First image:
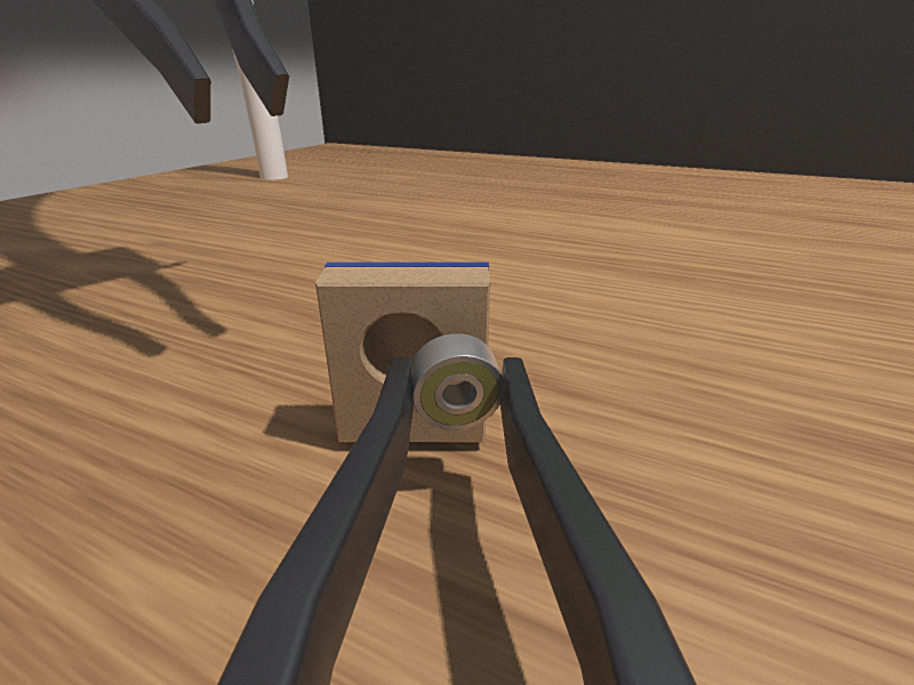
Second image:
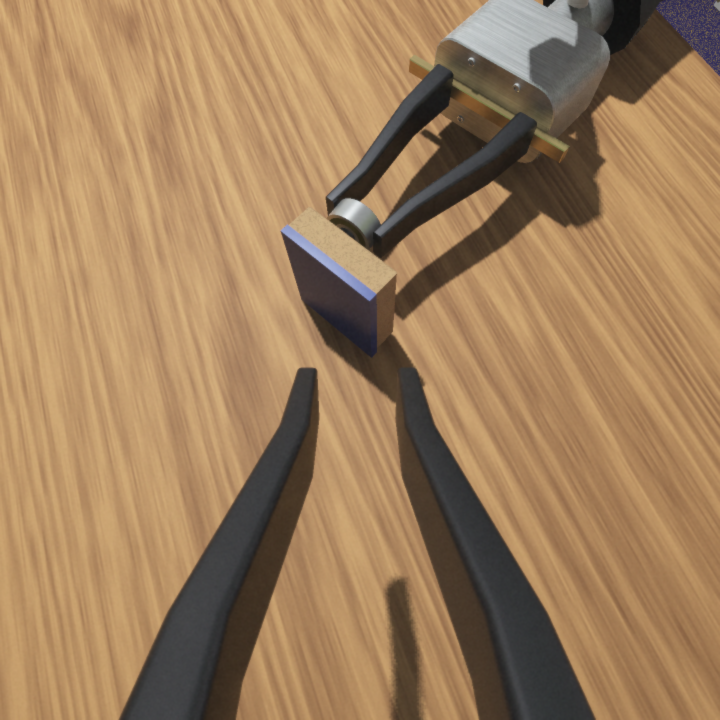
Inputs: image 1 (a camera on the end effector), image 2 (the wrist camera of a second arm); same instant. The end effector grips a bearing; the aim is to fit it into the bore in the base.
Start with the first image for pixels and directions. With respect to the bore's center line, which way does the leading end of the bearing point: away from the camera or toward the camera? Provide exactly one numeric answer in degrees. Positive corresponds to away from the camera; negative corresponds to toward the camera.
-1
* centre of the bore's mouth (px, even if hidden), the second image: (356, 266)
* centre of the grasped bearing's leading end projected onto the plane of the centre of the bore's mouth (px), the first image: (453, 353)

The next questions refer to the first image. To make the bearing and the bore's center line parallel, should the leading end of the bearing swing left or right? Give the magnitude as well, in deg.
9° right

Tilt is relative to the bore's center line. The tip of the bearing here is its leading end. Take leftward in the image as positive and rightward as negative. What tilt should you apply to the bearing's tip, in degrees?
-9°
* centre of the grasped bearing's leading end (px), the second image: (347, 235)
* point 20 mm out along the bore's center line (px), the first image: (398, 381)
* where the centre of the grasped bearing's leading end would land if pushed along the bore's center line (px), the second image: (332, 249)
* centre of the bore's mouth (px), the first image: (403, 352)
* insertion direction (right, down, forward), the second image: [-0.67, 0.70, -0.25]
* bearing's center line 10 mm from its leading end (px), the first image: (457, 387)

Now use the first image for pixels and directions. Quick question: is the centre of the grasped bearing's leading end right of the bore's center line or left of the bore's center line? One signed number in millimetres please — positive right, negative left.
18.6
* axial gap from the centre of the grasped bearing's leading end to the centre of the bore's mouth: 12.3 mm
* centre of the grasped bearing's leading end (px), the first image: (453, 371)
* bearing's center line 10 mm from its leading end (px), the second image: (356, 223)
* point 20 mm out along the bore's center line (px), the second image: (379, 243)
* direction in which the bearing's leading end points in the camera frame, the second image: [-0.56, 0.76, -0.32]

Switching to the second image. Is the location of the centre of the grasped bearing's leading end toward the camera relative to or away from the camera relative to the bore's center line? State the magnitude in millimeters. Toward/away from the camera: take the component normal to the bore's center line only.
8.8 mm away

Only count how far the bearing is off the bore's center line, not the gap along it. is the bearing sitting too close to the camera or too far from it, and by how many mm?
too far from the camera, 8.8 mm

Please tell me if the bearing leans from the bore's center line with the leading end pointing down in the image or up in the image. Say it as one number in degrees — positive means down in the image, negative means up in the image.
7
